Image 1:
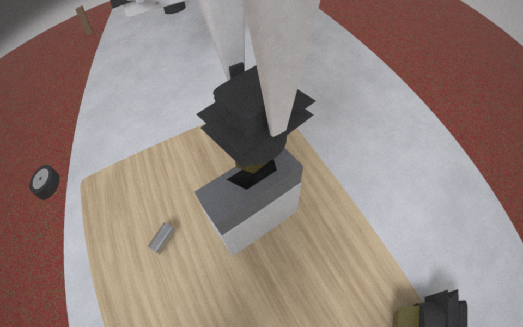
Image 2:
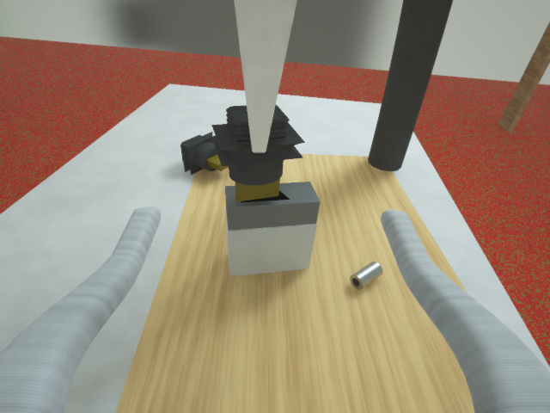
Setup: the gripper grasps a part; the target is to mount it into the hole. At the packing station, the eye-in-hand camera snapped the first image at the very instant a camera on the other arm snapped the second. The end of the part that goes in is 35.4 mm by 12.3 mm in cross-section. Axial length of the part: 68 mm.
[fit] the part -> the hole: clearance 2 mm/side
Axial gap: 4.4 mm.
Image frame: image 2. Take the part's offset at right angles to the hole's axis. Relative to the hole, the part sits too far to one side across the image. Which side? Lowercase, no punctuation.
left
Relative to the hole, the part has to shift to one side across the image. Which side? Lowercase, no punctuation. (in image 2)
right
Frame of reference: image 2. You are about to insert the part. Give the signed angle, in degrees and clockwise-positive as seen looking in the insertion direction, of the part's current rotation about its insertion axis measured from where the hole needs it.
-7°
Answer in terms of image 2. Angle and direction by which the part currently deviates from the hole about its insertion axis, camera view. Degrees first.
7° counterclockwise
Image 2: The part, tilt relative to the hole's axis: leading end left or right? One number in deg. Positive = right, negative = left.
0
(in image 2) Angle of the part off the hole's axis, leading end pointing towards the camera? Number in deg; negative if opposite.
0
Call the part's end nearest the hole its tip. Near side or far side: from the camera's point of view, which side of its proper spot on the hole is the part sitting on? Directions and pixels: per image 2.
Near side
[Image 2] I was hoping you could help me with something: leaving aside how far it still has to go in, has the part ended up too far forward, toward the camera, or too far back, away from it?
forward
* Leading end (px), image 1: [260, 159]
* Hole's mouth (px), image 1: [255, 172]
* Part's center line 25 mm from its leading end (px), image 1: [258, 137]
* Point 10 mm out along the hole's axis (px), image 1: [254, 164]
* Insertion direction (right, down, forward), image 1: [0.04, 0.57, 0.82]
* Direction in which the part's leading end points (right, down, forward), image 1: [0.03, 0.56, 0.83]
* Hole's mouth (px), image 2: [264, 195]
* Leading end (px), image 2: [255, 194]
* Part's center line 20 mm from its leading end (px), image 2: [256, 173]
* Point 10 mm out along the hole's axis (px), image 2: [264, 185]
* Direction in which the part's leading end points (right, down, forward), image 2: [-0.05, 0.80, 0.60]
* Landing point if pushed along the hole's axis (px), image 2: [255, 199]
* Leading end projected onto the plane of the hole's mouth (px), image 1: [260, 162]
